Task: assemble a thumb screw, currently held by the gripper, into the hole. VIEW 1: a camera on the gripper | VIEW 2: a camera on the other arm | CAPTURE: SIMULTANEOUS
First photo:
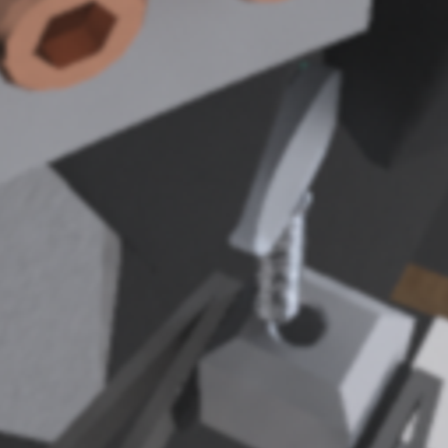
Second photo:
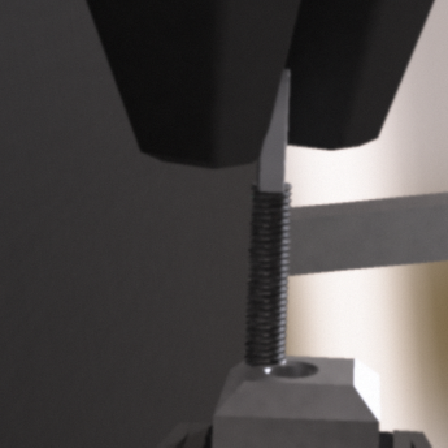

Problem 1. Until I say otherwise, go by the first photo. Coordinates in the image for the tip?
(275, 304)
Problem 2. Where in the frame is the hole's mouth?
(299, 322)
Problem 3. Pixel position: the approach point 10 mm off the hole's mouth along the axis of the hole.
(305, 263)
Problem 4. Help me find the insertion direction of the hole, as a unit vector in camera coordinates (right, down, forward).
[-0.01, 0.32, 0.95]
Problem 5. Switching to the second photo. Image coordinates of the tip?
(265, 362)
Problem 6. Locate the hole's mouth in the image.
(291, 369)
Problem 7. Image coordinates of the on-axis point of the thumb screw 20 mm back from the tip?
(272, 152)
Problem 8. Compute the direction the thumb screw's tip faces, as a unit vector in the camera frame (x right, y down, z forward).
[-0.05, 0.99, 0.10]
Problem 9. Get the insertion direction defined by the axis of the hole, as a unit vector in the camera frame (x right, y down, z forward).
[-0.05, 0.99, 0.10]
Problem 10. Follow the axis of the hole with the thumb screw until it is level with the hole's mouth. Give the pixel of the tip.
(264, 366)
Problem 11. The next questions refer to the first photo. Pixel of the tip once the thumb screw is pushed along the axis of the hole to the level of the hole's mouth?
(275, 307)
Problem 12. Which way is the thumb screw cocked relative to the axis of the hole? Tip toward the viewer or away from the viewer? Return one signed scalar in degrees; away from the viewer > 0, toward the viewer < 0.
0.0
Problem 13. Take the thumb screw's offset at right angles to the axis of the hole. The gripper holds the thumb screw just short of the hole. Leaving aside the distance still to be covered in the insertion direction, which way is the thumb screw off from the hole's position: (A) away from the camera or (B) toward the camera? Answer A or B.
A
